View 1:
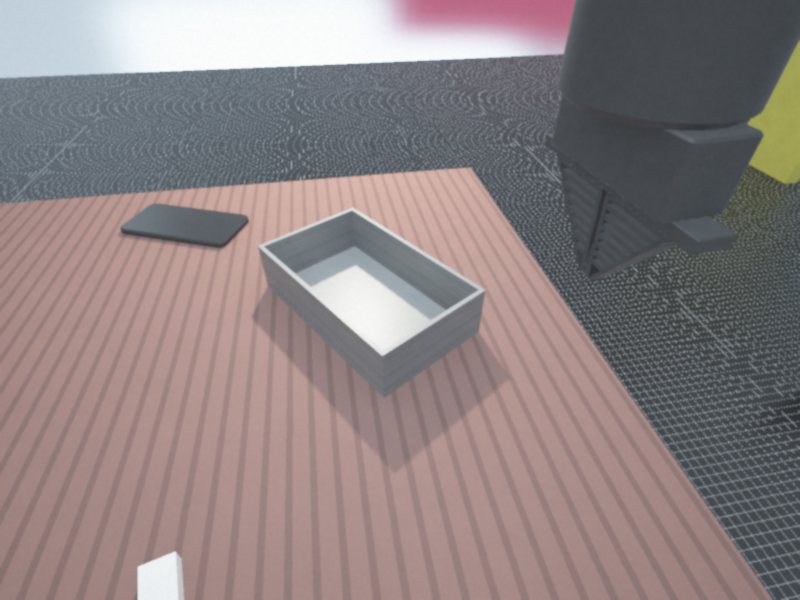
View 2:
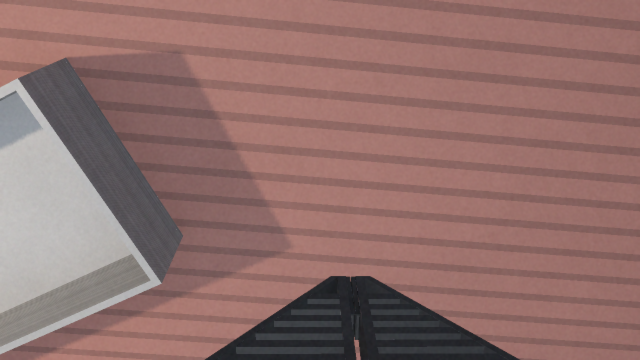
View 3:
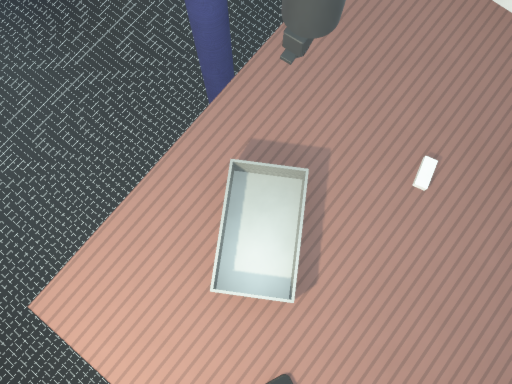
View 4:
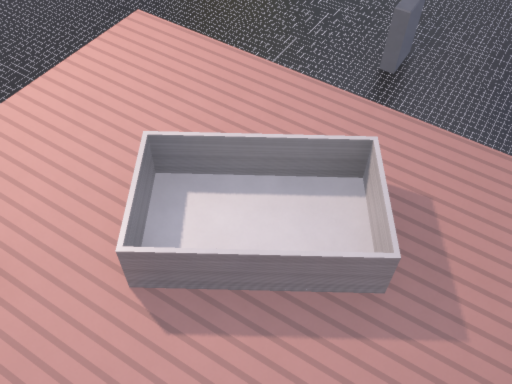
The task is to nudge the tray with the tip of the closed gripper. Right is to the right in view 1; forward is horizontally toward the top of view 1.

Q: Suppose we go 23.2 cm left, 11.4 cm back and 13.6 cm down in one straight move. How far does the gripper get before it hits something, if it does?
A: All the way
